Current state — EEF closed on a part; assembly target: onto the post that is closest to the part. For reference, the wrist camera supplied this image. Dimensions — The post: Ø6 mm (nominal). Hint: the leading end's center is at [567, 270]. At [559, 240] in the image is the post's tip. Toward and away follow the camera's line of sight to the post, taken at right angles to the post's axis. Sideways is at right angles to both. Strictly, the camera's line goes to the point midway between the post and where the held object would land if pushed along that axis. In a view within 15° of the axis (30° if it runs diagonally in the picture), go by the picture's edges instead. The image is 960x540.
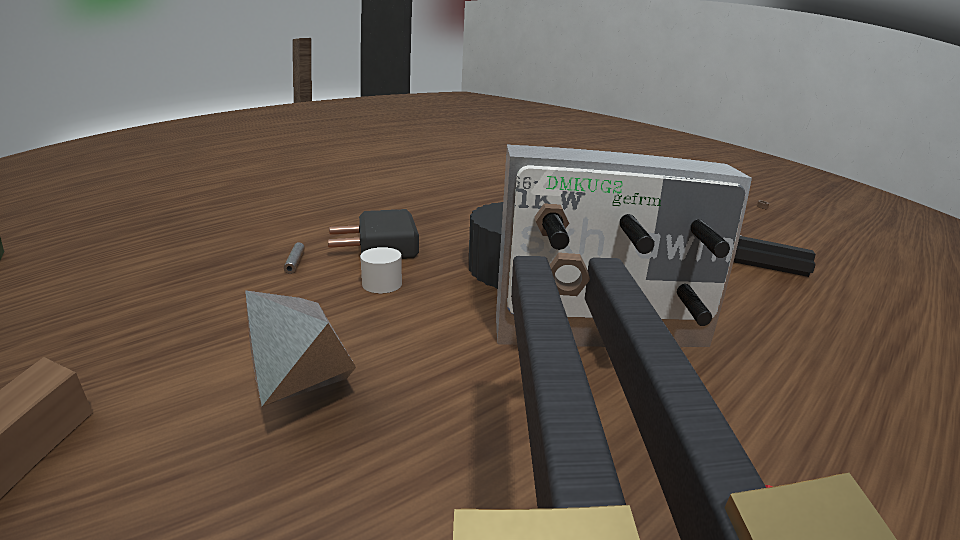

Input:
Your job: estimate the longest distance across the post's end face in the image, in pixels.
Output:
20 px
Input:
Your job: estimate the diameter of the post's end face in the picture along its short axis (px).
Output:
18 px
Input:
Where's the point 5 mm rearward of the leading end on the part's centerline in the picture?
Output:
[568, 277]
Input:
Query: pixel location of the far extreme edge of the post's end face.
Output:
[563, 249]
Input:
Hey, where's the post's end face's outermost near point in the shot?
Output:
[556, 232]
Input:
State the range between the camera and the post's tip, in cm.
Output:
14.9 cm
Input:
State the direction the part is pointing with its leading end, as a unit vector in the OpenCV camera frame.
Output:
[0.14, -0.36, 0.92]
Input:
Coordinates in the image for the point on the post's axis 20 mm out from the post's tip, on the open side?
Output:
[570, 269]
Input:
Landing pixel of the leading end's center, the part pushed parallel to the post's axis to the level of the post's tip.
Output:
[557, 242]
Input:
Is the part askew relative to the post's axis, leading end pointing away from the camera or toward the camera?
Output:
Away
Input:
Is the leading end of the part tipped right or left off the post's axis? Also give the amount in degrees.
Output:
Right, 5.8 deg
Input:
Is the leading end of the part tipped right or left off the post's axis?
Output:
Right
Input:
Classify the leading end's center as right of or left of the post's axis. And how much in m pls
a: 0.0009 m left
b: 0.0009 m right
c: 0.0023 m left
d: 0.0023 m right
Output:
a
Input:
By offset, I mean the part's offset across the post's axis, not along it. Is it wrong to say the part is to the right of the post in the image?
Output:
Yes
